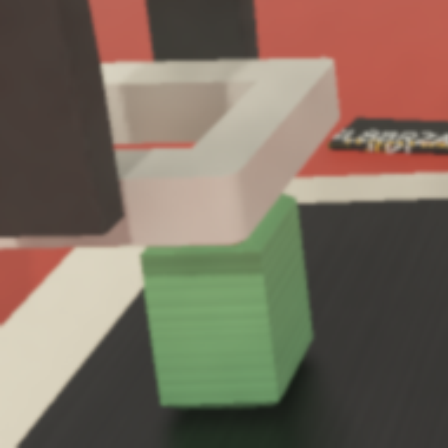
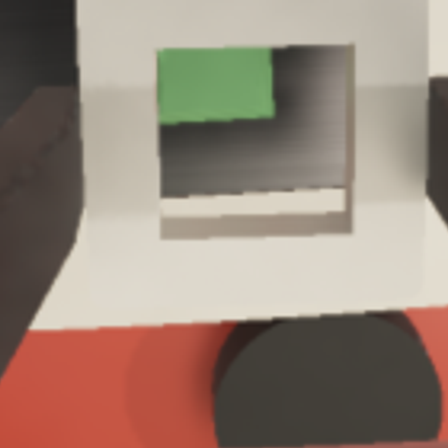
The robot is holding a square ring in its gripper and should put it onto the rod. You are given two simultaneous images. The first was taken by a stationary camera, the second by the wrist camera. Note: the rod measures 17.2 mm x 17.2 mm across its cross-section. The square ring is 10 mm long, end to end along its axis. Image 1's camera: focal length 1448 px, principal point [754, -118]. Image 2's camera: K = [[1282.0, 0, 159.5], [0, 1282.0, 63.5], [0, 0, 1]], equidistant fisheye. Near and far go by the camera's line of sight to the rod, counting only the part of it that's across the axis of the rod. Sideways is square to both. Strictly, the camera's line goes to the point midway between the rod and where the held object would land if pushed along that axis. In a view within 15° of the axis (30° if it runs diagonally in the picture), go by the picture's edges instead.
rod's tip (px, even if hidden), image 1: [219, 212]
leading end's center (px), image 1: [150, 177]
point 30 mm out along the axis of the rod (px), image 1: [194, 20]
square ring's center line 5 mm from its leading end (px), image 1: [146, 144]
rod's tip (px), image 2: [208, 62]
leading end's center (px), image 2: [252, 125]
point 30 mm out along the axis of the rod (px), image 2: [214, 114]
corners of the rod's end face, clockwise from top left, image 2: [156, 17], [254, 11], [259, 106], [162, 112]
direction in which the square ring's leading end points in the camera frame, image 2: [0.01, -0.20, 0.98]
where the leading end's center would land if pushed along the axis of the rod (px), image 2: [248, 110]
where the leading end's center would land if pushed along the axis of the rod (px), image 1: [158, 230]
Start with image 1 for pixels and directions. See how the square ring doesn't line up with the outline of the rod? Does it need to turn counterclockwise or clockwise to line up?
counterclockwise
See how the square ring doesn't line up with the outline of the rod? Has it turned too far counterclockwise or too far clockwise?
clockwise
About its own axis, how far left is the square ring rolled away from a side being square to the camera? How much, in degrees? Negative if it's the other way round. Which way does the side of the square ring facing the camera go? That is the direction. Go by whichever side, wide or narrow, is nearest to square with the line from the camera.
26.4
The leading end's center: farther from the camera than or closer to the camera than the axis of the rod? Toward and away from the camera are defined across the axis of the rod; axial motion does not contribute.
closer
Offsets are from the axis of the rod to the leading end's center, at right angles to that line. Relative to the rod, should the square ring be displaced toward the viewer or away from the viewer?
Away from the viewer
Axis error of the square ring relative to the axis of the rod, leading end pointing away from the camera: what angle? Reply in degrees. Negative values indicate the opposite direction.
0.0
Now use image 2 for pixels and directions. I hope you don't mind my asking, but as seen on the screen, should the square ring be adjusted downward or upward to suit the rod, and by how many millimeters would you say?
Upward, 6.7 mm
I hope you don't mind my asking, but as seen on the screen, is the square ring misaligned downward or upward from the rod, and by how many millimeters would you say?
Downward, 6.7 mm
